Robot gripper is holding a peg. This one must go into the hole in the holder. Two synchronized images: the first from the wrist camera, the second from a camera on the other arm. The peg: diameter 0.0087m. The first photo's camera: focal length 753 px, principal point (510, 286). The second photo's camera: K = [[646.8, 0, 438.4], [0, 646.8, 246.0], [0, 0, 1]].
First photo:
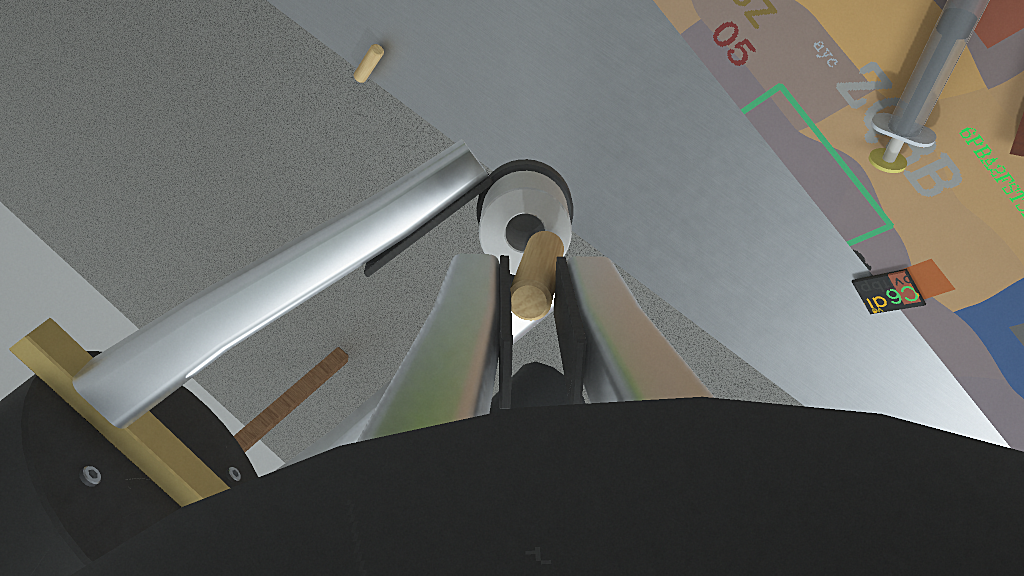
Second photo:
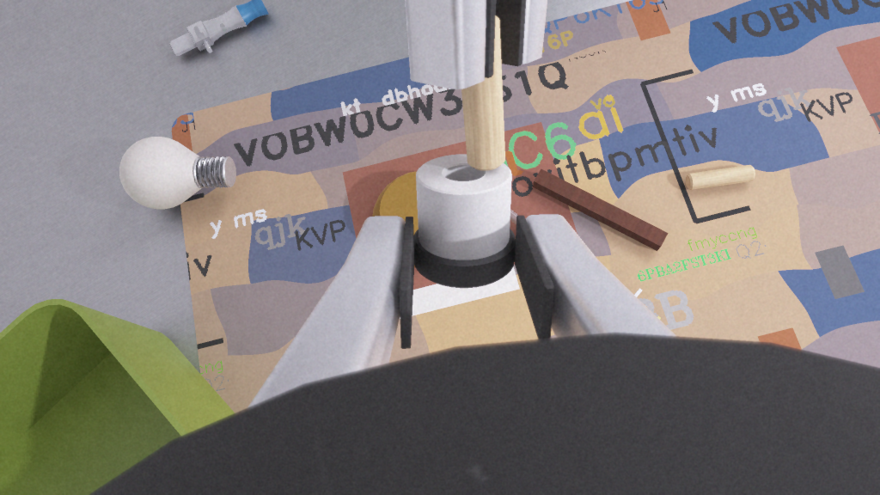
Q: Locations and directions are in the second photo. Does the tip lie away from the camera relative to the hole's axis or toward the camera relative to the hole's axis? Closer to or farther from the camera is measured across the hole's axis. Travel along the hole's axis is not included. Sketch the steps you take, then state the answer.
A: The second photo: tip at (486, 163), hole at (463, 172)
The first photo: tip at (545, 247), hole at (525, 233)
Let g be the gap along the axis, d the offset away from the second photo's camera, and s the offset to the right in the second photo
s ≈ 5.2 mm
In the second photo it looks 2.0 mm out along the axis: 0.91 g + 0.41 d - 0.01 s = 2.0
In the first photo it looks 4.8 mm across the axis (right is positive): 0.86 d + 0.51 s = 4.8
Solving: g = 1.1 mm, d = 2.5 mm
Answer: away

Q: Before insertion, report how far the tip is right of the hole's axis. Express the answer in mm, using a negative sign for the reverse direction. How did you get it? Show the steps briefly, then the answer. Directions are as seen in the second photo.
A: Tip at (486, 163), hole at (463, 172)
Gap along the axis ≈ 1.1 mm
Pushed straight in, it lands at (486, 167)
Its miss has a component of 22.7 px right
Scale that way ≈ 4.37 px/mm
Offset = 22.7 / 4.37 = 5.2 mm
Answer: 5.2

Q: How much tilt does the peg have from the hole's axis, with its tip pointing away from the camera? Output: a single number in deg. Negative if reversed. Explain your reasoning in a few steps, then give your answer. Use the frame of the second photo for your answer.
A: Tip at (486, 163)
10 mm back along its center line: (484, 123)
If it were straight, that would be at (487, 121)
The difference has a component of 1.7 px toward the camera
At about 1.58 px/mm, that's 1.7 / 1.58 = 1.1 mm
Its back end leans asin(1.1 / 10) = 6° that way, so its tip points away from the camera
Answer: 6

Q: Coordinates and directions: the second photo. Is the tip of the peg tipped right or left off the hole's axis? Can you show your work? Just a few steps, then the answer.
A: Tip at (486, 163)
10 mm back along its center line: (484, 123)
If it were straight, that would be at (487, 121)
The difference has a component of 3.1 px left
At about 4.53 px/mm, that's 3.1 / 4.53 = 0.7 mm
Its back end leans asin(0.7 / 10) = 4° that way, so its tip points right
Answer: right

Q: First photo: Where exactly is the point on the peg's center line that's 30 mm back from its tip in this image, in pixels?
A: (530, 295)

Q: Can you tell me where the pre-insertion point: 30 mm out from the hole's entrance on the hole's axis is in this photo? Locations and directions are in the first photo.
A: (525, 279)

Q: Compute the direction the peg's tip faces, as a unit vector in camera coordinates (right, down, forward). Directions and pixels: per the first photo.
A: [0.14, -0.36, 0.92]

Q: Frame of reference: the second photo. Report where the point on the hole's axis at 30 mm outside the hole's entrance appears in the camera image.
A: (463, 37)

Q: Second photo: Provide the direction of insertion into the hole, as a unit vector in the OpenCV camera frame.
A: [0.02, 0.86, 0.51]

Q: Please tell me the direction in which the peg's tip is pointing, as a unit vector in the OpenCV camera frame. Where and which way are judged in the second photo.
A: [0.10, 0.80, 0.59]

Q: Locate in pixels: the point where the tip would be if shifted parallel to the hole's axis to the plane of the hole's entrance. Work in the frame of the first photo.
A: (545, 246)

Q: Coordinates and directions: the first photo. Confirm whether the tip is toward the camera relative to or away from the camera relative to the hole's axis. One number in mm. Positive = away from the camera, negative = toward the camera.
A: 3.4

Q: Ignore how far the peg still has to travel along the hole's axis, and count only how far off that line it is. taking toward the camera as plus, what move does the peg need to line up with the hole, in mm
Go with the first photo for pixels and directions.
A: +3.4 mm
